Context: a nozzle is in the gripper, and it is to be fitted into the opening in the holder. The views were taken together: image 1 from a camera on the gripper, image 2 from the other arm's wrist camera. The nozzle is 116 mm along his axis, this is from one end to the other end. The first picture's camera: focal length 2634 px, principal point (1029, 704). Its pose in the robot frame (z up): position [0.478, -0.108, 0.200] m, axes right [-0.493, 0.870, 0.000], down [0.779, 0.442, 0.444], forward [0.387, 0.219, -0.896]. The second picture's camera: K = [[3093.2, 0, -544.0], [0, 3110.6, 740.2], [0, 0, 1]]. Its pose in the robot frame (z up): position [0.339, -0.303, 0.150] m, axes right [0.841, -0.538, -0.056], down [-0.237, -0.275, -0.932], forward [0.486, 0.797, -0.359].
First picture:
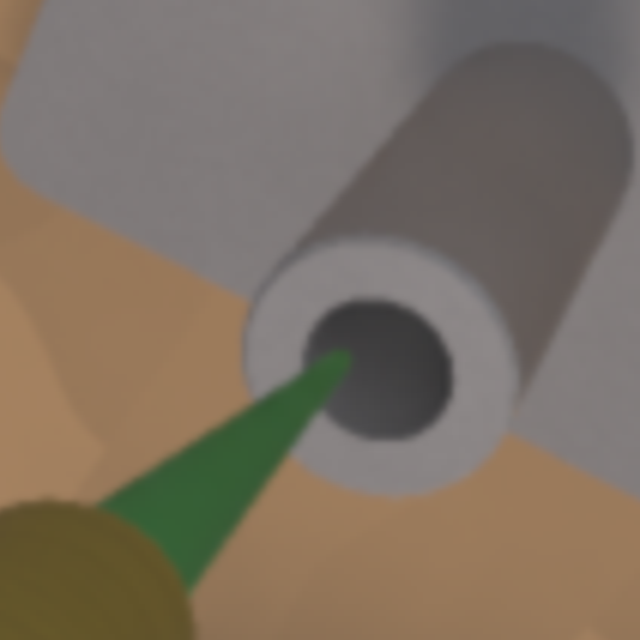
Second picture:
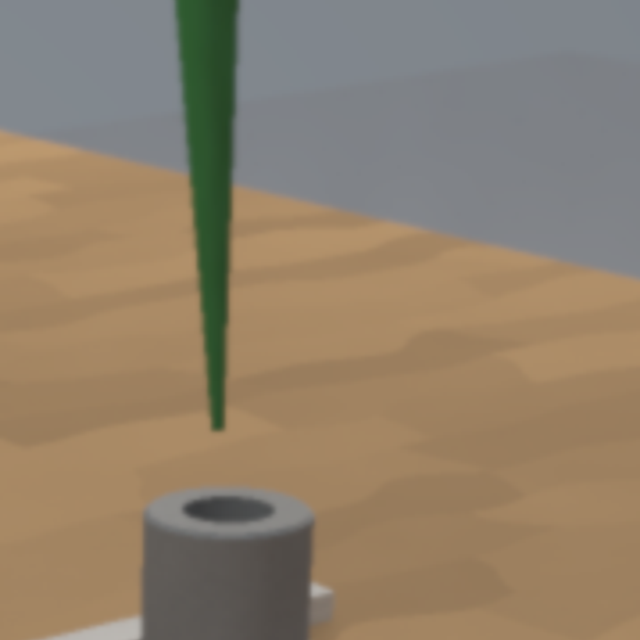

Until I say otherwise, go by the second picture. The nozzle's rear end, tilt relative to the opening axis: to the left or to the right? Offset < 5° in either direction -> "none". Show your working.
Tip at (217, 429)
30 mm back along its center line: (209, 89)
If it were straight, that would be at (229, 79)
The difference has a component of 19.8 px to the left
At about 12.39 px/mm, that's 19.8 / 12.39 = 1.6 mm
Its rear end leans asin(1.6 / 30) = 3° that way, so its tip points to the right
Answer: none
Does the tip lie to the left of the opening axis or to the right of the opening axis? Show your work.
Tip at (217, 429), opening at (228, 509)
Gap along the axis ≈ 8.2 mm
Pushed straight in, it lands at (214, 520)
Its miss has a component of 13.3 px to the left
Scale that way ≈ 11.65 px/mm
Offset = 13.3 / 11.65 = 1.1 mm
Answer: Left
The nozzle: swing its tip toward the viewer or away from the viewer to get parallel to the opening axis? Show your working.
If it were straight, the nozzle would be seen about 74° from end-on
It's seen about 68° from end-on
Its rear end leans 74 - 68 = 6° toward the viewer, so its tip points away from the viewer
Answer: Toward
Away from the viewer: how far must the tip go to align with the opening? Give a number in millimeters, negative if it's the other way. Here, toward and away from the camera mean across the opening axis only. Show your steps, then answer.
The second picture: tip at (217, 429), opening at (228, 509)
The first picture: tip at (340, 360), opening at (378, 370)
Let g be the gap along the axis, d the offset away from the second picture's camera, and s the offset to the right in the second picture
s ≈ -1.1 mm
In the second picture it looks 6.9 mm out along the axis: 0.96 g + 0.29 d = 6.9
In the first picture it looks -1.8 mm across the axis (right is positive): 0.78 d - 0.63 s = -1.8
Solving: g = 8.2 mm, d = -3.2 mm
Answer: 3.2
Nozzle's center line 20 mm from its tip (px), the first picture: (236, 459)
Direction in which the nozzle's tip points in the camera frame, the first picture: [-0.02, -0.34, 0.94]
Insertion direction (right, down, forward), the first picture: [0.00, -0.44, 0.90]
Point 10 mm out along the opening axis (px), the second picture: (232, 399)
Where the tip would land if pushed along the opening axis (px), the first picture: (377, 309)
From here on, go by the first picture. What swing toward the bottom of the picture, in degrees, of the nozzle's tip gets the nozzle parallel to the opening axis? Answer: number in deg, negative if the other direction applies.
-7
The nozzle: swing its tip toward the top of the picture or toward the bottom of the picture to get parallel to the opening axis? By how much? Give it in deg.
Up, 7°
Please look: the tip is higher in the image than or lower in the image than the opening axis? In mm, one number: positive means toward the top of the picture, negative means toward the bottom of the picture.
3.4
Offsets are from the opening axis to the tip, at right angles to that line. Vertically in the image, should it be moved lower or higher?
Lower
